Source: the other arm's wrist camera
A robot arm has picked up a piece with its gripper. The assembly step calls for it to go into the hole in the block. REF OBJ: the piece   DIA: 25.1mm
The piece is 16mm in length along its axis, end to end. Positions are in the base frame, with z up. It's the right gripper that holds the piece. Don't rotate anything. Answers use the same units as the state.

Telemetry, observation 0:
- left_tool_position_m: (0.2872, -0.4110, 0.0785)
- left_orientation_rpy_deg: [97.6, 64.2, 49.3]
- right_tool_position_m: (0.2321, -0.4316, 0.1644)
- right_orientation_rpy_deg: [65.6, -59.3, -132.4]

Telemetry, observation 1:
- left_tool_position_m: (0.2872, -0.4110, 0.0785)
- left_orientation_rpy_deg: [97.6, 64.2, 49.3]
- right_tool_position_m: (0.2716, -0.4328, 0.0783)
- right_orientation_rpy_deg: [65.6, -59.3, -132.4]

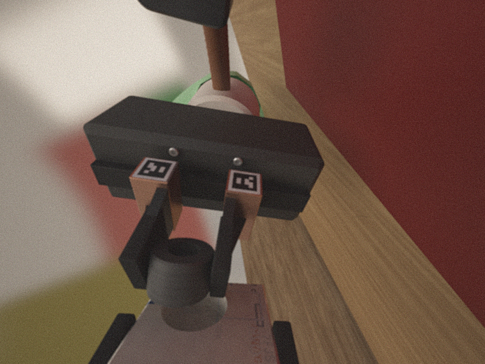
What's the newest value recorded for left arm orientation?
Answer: [97.6, 64.2, 49.3]
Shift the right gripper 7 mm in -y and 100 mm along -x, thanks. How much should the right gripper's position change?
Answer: (-0.1000, -0.0070, 0.0000)
